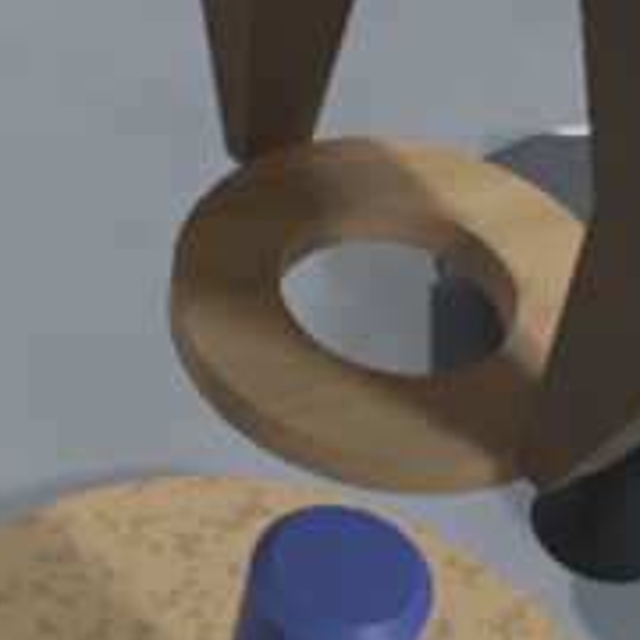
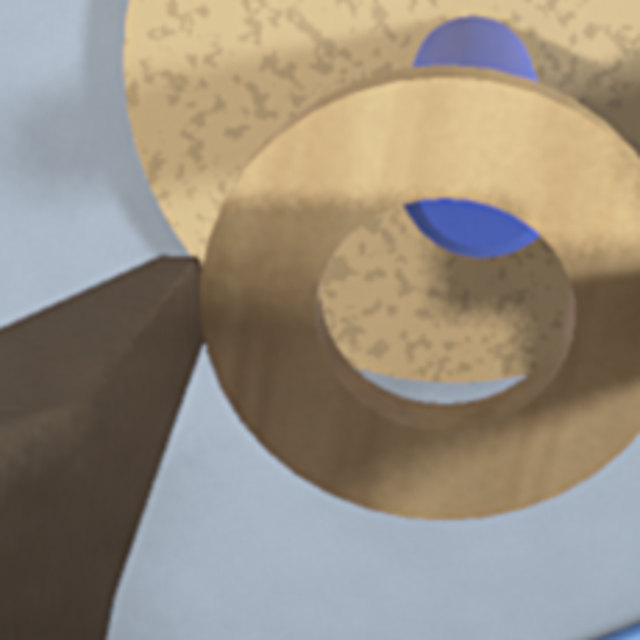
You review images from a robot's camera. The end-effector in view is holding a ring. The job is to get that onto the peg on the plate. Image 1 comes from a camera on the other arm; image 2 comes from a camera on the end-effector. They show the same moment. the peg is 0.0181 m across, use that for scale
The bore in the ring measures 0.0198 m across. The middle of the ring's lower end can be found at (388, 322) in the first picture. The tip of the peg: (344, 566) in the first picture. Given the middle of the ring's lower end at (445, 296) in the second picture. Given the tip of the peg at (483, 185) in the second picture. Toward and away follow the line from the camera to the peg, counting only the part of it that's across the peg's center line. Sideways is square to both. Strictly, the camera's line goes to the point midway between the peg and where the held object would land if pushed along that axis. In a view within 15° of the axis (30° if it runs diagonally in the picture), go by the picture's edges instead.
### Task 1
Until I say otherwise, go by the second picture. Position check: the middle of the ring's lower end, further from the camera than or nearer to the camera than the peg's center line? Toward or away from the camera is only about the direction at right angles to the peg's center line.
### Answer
Nearer
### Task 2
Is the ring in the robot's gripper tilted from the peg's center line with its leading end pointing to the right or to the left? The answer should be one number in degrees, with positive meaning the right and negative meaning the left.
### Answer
0
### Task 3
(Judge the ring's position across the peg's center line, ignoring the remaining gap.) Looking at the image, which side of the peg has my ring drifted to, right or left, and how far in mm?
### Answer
Left, 4.0 mm
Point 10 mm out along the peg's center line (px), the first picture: (363, 504)
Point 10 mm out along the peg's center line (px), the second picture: (487, 218)
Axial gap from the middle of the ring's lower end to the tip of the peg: 30.3 mm
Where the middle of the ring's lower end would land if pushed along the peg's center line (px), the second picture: (445, 177)
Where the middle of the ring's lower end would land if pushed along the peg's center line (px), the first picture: (328, 532)
